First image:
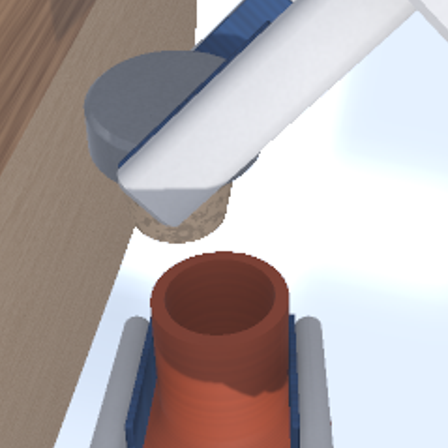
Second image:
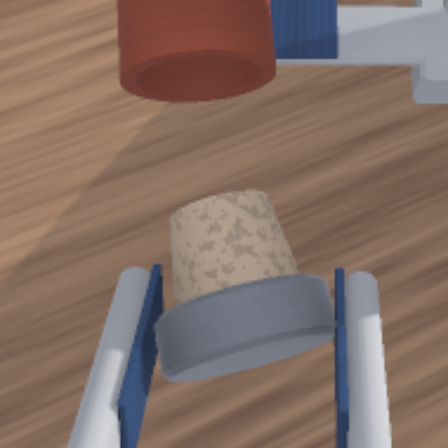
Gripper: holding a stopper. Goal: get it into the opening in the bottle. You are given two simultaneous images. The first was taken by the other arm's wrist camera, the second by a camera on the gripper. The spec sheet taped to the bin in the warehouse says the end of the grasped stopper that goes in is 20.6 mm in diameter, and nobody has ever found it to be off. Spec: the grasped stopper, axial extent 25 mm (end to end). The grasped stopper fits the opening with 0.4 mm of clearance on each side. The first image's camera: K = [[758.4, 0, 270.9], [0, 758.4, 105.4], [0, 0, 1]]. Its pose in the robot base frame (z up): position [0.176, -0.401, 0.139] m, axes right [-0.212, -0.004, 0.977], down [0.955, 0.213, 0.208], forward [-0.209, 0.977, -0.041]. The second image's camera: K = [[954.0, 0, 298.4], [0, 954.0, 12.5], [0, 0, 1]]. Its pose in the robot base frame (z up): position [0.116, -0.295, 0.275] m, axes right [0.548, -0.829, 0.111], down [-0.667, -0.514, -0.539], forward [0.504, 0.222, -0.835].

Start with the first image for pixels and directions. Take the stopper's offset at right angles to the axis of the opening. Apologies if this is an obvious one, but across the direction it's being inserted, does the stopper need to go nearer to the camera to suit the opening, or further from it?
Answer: further
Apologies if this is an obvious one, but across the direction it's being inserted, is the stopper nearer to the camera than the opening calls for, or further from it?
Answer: nearer
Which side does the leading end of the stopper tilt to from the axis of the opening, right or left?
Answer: left
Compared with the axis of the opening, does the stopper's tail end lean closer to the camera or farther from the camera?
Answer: closer
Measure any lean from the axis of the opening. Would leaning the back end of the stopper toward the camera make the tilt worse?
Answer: Yes
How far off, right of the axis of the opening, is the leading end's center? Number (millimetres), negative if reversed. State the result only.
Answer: -6.7
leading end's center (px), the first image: (178, 208)
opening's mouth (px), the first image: (220, 294)
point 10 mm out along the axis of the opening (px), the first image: (218, 253)
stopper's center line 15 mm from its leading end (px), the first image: (177, 143)
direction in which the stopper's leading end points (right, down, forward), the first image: [-0.05, 0.80, 0.59]
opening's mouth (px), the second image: (198, 78)
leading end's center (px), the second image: (219, 208)
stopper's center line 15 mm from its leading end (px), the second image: (239, 296)
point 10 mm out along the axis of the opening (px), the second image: (202, 134)
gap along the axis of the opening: 21.4 mm
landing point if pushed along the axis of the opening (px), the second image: (211, 89)
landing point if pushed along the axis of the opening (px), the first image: (185, 300)
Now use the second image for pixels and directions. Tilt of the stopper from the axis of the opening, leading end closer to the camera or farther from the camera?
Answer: farther
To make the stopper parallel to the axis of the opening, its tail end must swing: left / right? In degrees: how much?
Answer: 9 degrees left
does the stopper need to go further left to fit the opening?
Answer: yes
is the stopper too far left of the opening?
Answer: no
